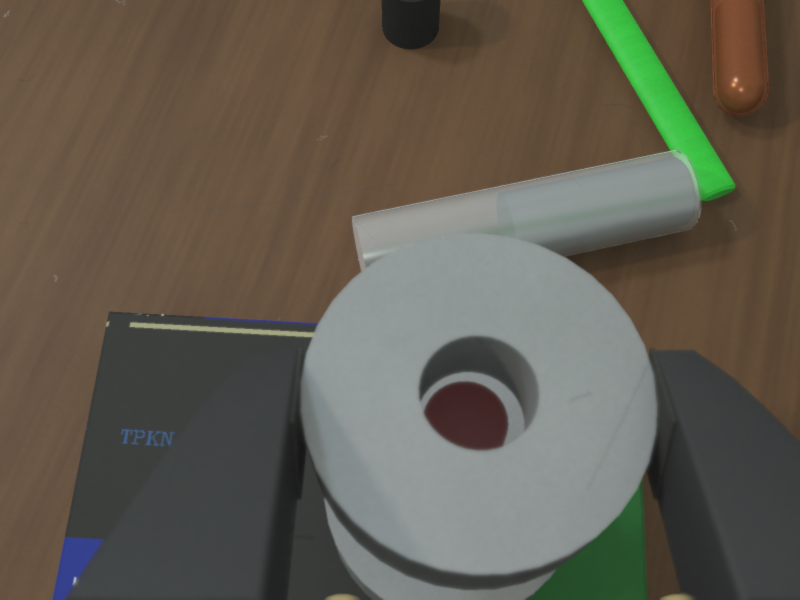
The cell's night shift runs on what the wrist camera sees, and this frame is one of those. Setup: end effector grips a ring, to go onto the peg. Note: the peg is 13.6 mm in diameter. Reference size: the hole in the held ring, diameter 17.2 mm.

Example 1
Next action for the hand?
It's lined up and straight, so guide it straight on.
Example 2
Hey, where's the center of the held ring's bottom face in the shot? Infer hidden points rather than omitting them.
(470, 423)
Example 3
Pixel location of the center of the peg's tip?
(465, 421)
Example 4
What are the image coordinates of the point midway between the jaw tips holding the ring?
(473, 387)
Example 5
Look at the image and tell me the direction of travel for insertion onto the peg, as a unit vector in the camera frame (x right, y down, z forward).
[0.00, 0.41, 0.91]
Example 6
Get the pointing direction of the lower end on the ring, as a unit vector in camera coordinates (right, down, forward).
[-0.01, 0.40, 0.92]
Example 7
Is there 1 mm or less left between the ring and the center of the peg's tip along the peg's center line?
Yes
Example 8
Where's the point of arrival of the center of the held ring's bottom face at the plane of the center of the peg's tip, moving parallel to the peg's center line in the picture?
(469, 424)
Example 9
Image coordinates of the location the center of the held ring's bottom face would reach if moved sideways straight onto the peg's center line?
(465, 420)
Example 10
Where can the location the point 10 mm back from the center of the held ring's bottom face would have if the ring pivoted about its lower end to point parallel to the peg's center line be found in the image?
(474, 403)
